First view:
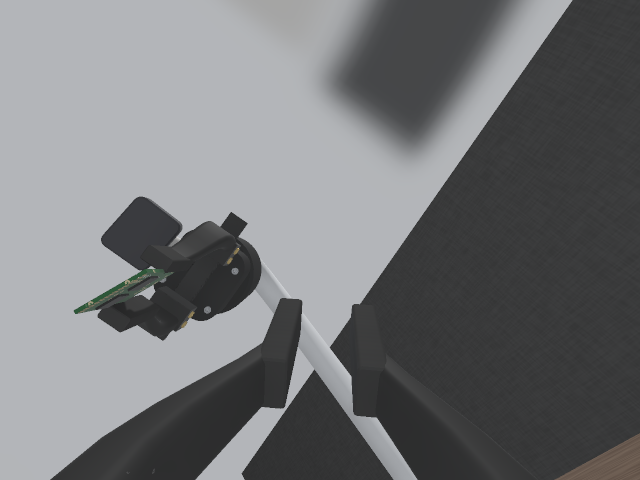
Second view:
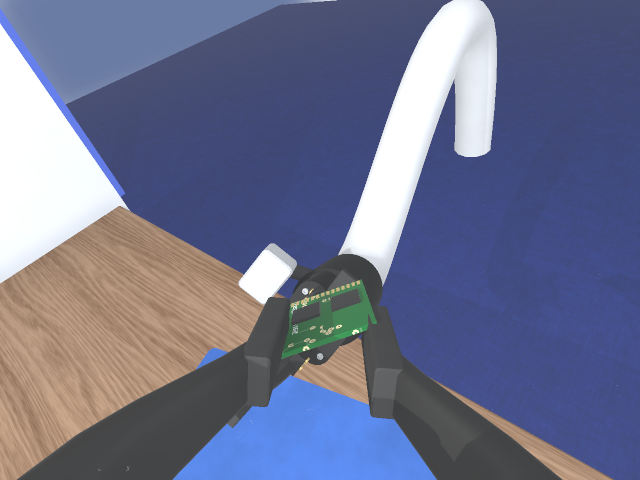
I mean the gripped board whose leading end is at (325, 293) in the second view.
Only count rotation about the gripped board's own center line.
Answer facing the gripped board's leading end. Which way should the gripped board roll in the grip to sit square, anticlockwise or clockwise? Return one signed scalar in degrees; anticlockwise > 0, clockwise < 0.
24

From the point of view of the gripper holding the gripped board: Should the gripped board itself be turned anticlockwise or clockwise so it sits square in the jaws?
Clockwise

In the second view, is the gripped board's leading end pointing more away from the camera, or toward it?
Away
